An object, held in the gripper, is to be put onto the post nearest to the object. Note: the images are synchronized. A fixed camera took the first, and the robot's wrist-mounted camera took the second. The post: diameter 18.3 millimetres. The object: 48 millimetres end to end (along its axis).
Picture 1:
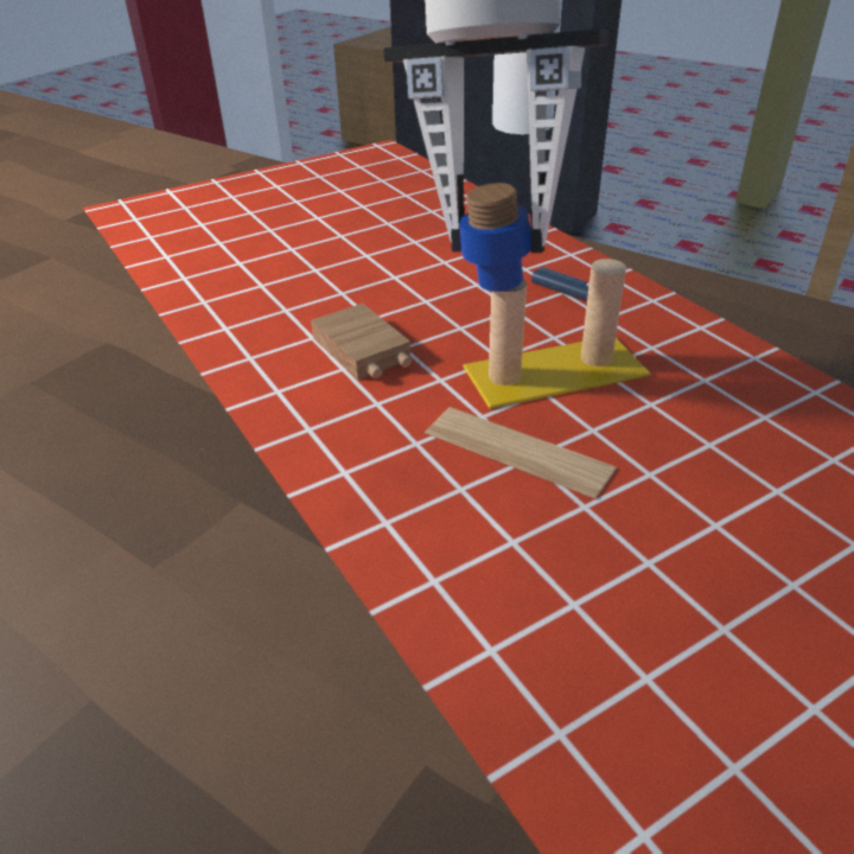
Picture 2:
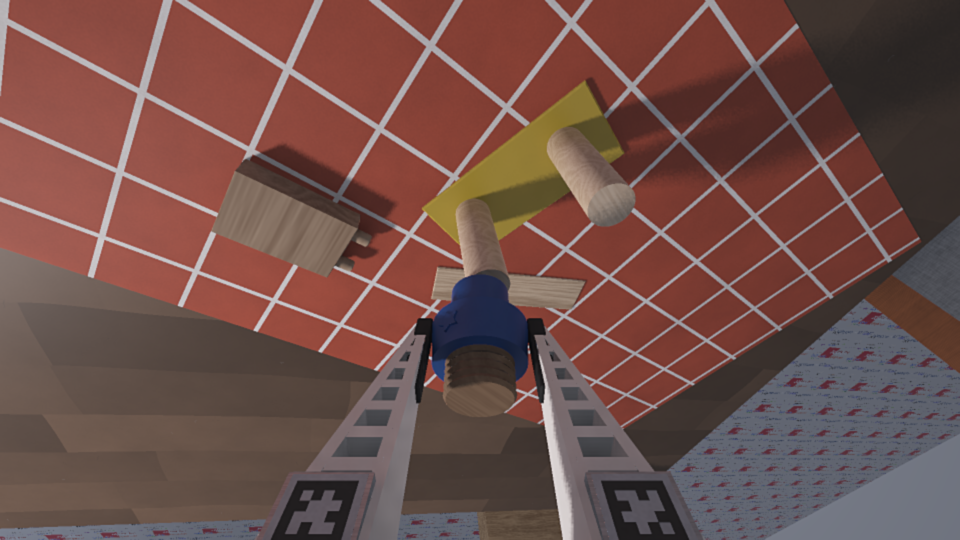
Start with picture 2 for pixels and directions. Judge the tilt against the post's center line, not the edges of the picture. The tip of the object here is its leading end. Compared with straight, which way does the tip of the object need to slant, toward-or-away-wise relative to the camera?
Away from the camera
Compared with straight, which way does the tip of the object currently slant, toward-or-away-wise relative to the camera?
Toward the camera
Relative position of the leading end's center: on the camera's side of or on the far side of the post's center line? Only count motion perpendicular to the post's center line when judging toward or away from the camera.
far side
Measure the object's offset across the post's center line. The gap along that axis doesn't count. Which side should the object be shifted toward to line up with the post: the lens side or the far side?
the lens side
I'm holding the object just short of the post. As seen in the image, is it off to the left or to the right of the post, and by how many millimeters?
To the left, 4 mm
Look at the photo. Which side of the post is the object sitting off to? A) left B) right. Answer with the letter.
A
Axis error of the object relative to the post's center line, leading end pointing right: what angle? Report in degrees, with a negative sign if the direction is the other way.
7.8
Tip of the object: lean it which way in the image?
Left
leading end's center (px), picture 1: (501, 280)
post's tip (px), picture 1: (509, 283)
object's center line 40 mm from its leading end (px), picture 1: (492, 208)
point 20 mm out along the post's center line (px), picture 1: (511, 248)
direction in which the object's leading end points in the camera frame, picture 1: [0.16, 0.77, 0.62]
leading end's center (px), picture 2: (480, 294)
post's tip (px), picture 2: (488, 286)
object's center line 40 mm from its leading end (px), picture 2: (480, 378)
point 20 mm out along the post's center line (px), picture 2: (496, 321)
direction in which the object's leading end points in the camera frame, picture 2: [0.00, -0.68, 0.74]
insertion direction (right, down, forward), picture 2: [-0.13, -0.63, 0.77]
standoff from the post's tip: 2 mm
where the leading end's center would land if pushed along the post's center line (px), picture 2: (479, 290)
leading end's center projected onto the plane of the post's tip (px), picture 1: (500, 284)
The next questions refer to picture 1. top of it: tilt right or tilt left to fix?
right
